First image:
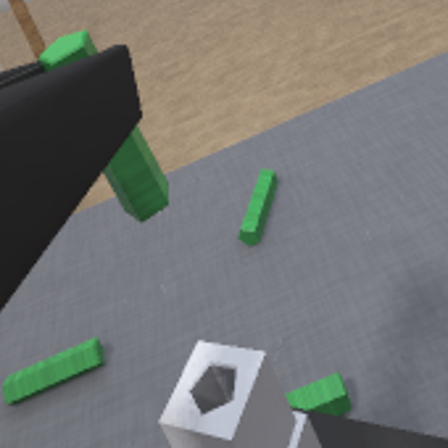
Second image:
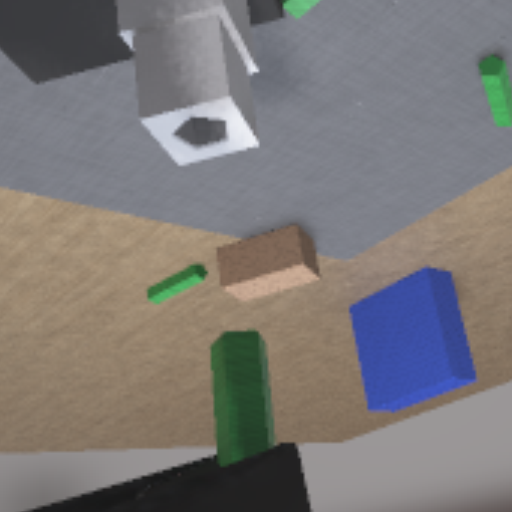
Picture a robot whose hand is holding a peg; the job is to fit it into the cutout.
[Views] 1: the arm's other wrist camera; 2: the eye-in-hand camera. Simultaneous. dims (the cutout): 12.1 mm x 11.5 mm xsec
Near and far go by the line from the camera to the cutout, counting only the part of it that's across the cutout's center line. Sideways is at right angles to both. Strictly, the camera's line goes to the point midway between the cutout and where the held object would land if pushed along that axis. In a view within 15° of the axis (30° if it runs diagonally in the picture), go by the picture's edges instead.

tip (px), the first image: (150, 203)
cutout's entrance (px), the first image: (213, 386)
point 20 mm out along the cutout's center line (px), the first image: (181, 318)
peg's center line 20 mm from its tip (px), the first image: (112, 134)
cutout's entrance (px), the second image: (203, 133)
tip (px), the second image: (238, 339)
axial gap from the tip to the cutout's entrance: 46.3 mm
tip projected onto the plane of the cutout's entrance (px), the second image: (213, 147)
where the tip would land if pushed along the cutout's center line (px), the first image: (224, 361)

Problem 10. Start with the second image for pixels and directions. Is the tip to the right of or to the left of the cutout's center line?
right

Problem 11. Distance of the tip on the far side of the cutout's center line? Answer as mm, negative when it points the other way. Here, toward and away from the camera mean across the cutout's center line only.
5.9

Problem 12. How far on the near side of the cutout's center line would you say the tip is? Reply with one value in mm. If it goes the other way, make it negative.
-5.9

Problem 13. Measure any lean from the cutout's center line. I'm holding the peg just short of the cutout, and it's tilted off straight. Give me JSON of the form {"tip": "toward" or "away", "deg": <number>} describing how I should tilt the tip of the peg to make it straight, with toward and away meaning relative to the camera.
{"tip": "toward", "deg": 5}

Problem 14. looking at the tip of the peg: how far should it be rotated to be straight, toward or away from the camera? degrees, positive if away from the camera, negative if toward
-5°

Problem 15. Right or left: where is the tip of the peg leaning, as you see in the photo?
right

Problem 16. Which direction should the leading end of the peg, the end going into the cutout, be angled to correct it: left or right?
left

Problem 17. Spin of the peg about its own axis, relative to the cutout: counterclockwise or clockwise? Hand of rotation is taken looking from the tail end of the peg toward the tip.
counterclockwise

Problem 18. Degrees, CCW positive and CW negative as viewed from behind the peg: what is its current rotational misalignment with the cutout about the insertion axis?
13°

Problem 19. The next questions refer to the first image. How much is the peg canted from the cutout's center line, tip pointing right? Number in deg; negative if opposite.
3
